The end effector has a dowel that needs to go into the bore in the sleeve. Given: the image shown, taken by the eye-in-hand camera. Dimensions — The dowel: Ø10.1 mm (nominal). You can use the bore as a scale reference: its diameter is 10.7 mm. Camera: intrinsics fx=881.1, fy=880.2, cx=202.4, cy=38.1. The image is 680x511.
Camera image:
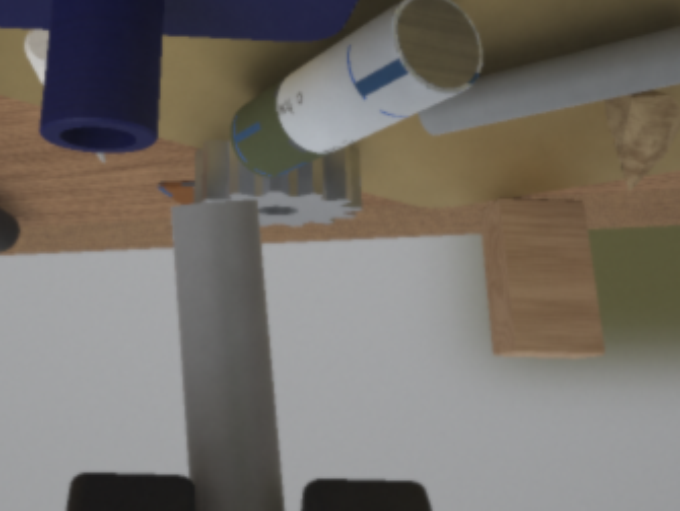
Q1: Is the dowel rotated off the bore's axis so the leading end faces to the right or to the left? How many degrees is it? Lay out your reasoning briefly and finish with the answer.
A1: Leading end at [214, 203]
30 mm back along its center line: [235, 481]
If it were straight, that would be at [208, 491]
The difference has a component of 31.7 px to the right
At about 9.36 px/mm, that's 31.7 / 9.36 = 3.4 mm
Its rear end leans asin(3.4 / 30) = 7° that way, so its leading end points to the left
Answer: 7° left
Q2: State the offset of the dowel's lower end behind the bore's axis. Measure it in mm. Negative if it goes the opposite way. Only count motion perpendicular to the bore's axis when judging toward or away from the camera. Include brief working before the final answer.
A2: Leading end at [214, 203], bore at [98, 138]
Gap along the axis ≈ 11.7 mm
Pushed straight in, it lands at [216, 108]
Its miss has a component of 35.1 px toward the viewer
Scale that way ≈ 2.27 px/mm
Offset = 35.1 / 2.27 = 15.5 mm
Answer: -15.5
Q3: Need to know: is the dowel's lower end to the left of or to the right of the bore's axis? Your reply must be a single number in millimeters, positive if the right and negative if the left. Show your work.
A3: Leading end at [214, 203], bore at [98, 138]
Gap along the axis ≈ 11.7 mm
Pushed straight in, it lands at [216, 108]
Its miss has a component of 115.5 px to the right
Scale that way ≈ 7.73 px/mm
Offset = 115.5 / 7.73 = 14.9 mm
Answer: 14.9
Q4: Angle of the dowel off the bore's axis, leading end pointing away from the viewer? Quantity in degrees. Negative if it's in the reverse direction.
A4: -10
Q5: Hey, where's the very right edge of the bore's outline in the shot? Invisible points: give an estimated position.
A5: [137, 140]
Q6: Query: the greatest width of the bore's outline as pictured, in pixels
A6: 78
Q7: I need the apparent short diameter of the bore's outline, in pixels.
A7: 22
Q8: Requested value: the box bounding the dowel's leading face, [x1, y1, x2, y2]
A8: [171, 199, 257, 207]
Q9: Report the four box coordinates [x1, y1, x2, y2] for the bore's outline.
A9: [59, 126, 137, 148]
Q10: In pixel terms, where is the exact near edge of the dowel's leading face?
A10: [218, 201]
